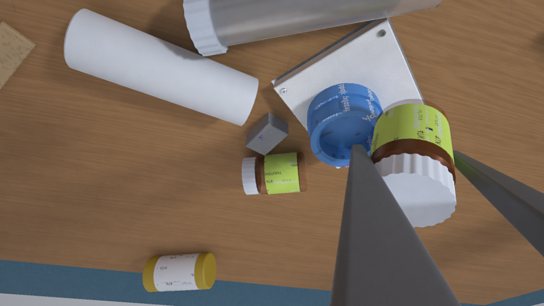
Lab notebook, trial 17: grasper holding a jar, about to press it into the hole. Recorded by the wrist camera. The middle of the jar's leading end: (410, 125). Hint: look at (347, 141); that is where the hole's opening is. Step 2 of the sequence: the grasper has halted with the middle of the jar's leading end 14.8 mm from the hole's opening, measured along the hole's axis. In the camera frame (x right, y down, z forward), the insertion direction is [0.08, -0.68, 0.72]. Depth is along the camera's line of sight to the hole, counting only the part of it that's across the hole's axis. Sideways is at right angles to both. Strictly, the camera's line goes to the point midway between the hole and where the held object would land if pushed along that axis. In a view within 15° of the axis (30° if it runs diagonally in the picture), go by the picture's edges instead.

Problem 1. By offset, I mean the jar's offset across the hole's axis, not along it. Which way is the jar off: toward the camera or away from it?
Toward the camera, 12 mm.
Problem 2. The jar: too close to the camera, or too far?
Too close
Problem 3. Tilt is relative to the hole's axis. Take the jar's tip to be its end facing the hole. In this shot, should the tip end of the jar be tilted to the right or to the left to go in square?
It should be tilted to the left.
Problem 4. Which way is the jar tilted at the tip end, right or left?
Right
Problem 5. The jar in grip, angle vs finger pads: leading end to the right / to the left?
Right
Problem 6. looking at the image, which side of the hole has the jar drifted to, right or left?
right
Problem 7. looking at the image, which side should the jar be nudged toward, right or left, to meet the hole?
left
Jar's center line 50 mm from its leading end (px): (408, 188)
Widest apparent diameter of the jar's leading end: 65 px
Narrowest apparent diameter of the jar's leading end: 48 px
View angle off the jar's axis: 35°
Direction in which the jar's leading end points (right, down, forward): [0.35, -0.65, 0.68]
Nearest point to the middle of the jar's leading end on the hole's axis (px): (350, 156)
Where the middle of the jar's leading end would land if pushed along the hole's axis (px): (403, 110)
